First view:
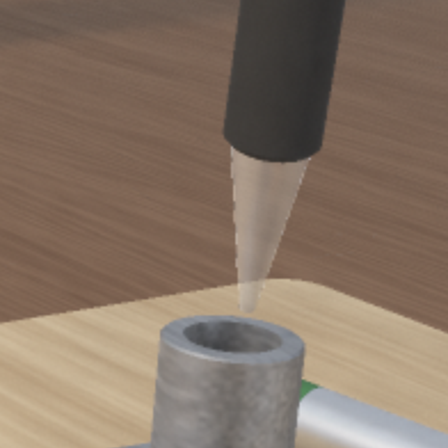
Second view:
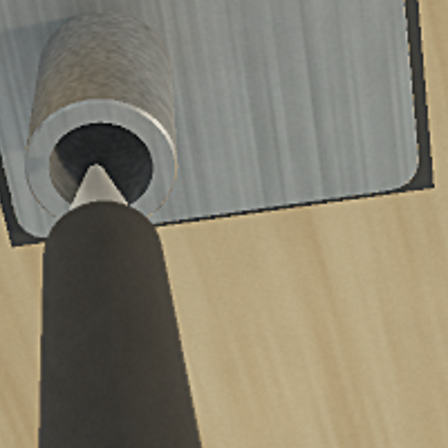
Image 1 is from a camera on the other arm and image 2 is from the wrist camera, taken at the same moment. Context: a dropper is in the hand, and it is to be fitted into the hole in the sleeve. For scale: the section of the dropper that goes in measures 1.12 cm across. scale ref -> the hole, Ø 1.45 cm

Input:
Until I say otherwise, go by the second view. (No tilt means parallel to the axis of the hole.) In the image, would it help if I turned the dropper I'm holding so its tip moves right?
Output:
Yes
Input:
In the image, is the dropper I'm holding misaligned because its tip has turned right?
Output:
No
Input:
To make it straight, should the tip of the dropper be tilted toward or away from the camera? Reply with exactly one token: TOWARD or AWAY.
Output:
TOWARD
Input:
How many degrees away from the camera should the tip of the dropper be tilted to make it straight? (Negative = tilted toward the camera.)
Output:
-12°
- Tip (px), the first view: (247, 308)
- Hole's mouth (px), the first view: (233, 336)
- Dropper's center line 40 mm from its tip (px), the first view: (286, 45)
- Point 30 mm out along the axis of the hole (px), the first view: (253, 133)
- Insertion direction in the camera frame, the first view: [-0.09, 0.95, 0.31]
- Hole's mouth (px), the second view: (100, 168)
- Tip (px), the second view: (95, 172)
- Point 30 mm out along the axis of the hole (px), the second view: (94, 306)
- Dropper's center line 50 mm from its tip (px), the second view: (111, 360)
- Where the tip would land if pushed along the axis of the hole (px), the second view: (96, 153)
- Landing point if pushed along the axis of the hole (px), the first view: (243, 341)
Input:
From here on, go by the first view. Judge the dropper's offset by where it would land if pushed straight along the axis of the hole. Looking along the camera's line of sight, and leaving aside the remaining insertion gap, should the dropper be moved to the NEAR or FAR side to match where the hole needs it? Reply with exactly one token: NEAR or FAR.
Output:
FAR
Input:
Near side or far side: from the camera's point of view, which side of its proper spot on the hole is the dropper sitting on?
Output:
Near side
